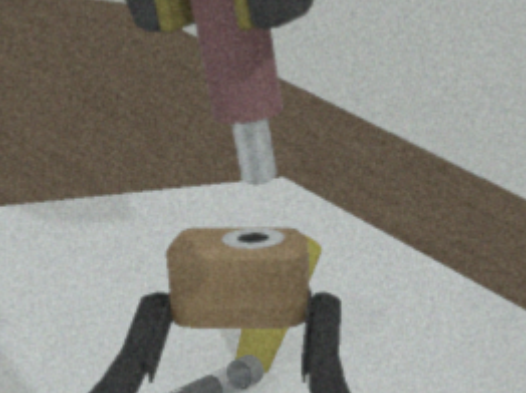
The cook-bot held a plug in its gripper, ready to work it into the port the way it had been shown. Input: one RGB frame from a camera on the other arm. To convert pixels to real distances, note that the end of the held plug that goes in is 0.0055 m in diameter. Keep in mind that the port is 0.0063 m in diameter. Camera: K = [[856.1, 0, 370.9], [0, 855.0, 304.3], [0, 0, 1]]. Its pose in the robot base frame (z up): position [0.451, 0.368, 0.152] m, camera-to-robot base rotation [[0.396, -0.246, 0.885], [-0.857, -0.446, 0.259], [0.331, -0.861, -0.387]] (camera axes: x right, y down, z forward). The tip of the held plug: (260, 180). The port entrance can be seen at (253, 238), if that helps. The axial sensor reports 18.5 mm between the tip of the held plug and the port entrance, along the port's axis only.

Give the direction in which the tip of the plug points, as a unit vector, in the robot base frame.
[0.24, -0.35, -0.90]

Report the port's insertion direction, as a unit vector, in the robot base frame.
[0.13, -0.31, -0.94]

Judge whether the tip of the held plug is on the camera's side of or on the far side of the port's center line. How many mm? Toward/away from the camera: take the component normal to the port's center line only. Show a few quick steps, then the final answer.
Tip at (260, 180), port at (253, 238)
Gap along the axis ≈ 18.5 mm
Pushed straight in, it lands at (265, 287)
Its miss has a component of 49.8 px towards the camera
Scale that way ≈ 1.91 px/mm
Offset = 49.8 / 1.91 = 26.1 mm
So: 26.1 mm to the camera's side

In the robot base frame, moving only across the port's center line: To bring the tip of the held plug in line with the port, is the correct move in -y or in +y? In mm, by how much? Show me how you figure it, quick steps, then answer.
Move right ≈ -1.7 mm, along [0.52, -0.79, 0.33]
Move away from the camera ≈ 26.1 mm, along [0.85, 0.53, -0.06]
y: -1.7 × -0.79 + 26.1 × 0.53 = 15.2 mm
So: 15.2 mm +y

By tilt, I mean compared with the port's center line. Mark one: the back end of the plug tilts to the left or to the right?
left

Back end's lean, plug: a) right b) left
b

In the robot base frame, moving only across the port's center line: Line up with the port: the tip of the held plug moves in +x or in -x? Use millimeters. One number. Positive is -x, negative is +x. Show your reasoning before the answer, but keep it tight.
Move right ≈ -1.7 mm, along [0.52, -0.79, 0.33]
Move away from the camera ≈ 26.1 mm, along [0.85, 0.53, -0.06]
x: -1.7 × 0.52 + 26.1 × 0.85 = 21.3 mm
So: -21.3

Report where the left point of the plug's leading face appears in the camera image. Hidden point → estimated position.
(248, 182)

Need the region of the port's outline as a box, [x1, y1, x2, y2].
[237, 233, 269, 243]

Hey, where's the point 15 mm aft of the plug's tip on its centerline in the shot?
(243, 87)

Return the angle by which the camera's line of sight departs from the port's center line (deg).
71

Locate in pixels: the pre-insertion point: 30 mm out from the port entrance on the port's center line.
(244, 81)

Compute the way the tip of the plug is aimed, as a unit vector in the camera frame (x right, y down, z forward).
[0.10, 0.88, 0.47]

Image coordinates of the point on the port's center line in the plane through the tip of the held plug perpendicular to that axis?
(247, 144)
